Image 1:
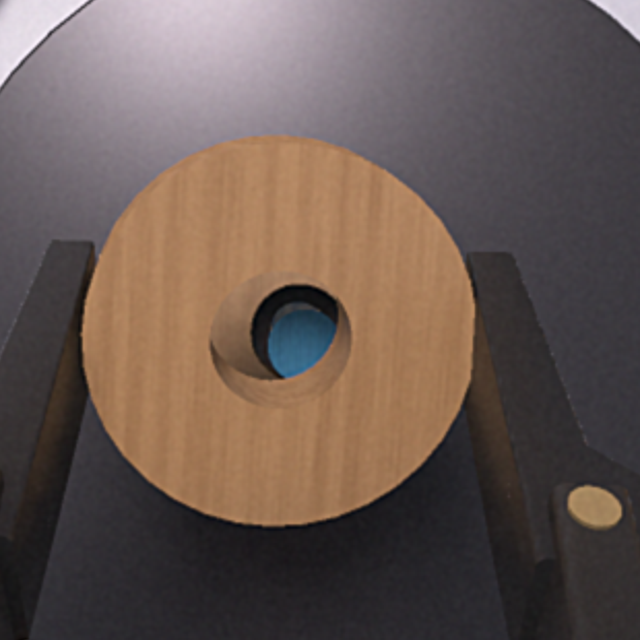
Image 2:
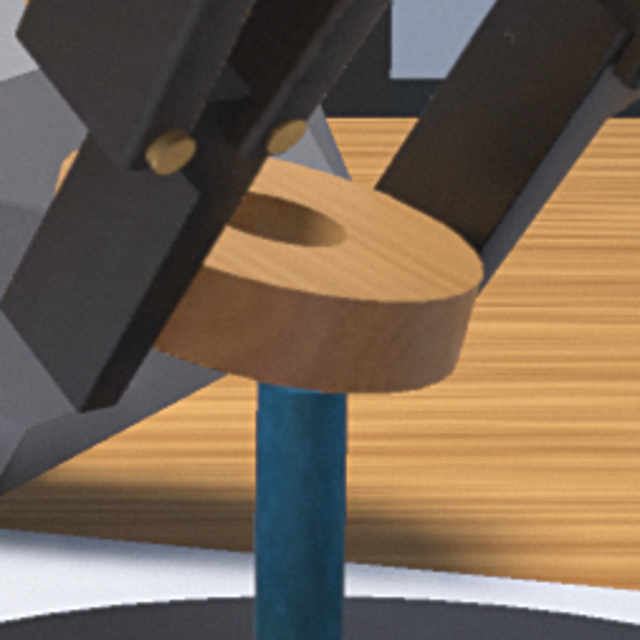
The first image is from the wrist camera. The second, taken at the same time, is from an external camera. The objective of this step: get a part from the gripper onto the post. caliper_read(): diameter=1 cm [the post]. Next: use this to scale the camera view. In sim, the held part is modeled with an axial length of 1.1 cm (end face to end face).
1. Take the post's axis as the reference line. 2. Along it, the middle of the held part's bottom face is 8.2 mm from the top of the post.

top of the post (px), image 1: (305, 346)
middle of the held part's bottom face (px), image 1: (272, 317)
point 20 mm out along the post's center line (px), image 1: (309, 356)
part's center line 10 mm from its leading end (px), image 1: (280, 339)
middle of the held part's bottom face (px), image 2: (248, 308)
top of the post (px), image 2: (302, 381)
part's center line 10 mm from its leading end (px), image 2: (270, 223)
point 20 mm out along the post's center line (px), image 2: (305, 202)
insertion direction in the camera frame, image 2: [0.00, 0.98, 0.22]
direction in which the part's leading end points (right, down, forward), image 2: [-0.23, 0.92, 0.31]
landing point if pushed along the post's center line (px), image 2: (247, 381)
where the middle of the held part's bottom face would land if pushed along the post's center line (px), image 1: (273, 315)
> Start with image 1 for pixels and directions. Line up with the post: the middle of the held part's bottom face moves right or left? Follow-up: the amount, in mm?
right, 4 mm
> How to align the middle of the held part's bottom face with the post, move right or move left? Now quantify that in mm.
right, 4 mm
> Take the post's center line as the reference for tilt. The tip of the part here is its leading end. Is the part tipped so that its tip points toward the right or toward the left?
Its tip points toward the left.
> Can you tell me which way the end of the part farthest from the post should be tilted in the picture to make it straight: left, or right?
Left
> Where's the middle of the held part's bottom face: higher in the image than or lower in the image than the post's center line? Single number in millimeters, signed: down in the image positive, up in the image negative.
-4
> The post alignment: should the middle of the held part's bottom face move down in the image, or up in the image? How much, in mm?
down, 4 mm
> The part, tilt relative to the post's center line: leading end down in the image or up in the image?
up
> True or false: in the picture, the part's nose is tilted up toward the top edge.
True
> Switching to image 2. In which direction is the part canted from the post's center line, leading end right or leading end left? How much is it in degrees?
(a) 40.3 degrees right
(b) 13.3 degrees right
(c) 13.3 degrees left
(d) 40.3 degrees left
c
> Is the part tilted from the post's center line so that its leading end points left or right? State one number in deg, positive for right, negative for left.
-13.3
